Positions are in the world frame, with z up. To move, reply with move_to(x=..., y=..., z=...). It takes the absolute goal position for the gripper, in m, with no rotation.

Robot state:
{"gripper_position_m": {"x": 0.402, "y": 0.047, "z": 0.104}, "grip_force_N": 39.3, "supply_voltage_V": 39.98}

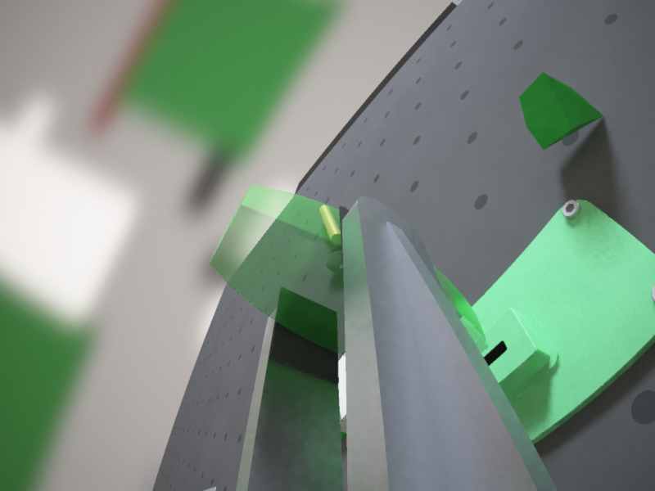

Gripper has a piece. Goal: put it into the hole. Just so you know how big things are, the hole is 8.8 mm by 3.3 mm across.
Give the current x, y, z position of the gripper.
{"x": 0.402, "y": 0.047, "z": 0.104}
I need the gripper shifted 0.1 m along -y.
move_to(x=0.402, y=-0.053, z=0.104)
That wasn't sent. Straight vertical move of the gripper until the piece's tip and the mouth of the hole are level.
move_to(x=0.402, y=0.047, z=0.095)
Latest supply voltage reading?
39.98 V
